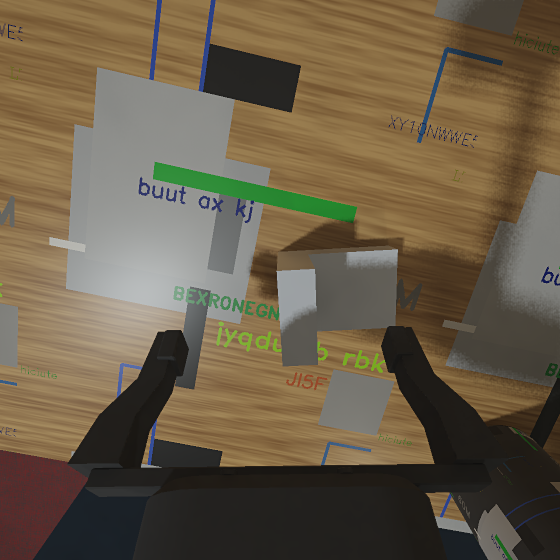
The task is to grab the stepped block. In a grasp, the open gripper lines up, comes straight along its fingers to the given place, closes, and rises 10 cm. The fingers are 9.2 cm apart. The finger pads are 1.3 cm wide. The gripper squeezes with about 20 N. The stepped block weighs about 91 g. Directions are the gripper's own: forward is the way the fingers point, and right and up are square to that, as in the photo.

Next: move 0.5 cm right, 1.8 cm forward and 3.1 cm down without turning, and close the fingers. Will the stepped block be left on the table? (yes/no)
no

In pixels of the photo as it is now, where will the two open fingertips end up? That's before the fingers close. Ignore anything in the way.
[214, 345] and [373, 342]

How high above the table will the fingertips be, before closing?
3.9 cm
